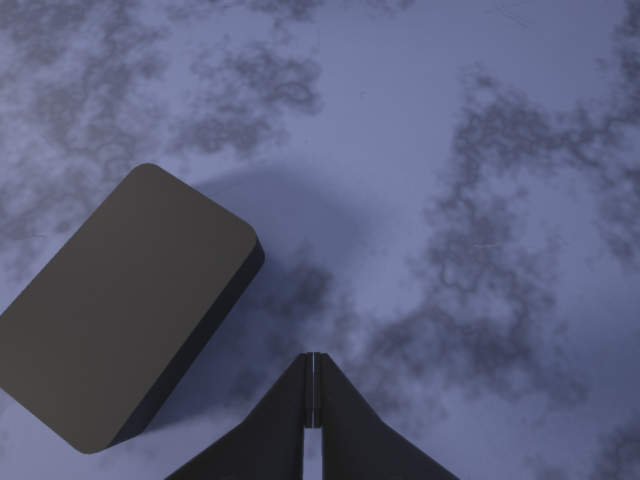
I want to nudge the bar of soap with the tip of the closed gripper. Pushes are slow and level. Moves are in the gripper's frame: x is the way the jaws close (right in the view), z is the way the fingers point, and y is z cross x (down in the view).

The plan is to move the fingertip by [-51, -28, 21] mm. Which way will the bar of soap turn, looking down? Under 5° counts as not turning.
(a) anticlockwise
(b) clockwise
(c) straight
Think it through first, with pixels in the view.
The push goes from [313, 361] to [165, 253].
In the view, it goes mostly left.
The center of mass is at [138, 297]. Projected to the push's height, it's at [134, 296].
The push's line passes above the center of mass.
Pushing left, above the center of mass, turns it counterclockwise.
Answer: a

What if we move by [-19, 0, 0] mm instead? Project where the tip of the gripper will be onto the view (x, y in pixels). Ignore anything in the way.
[253, 360]
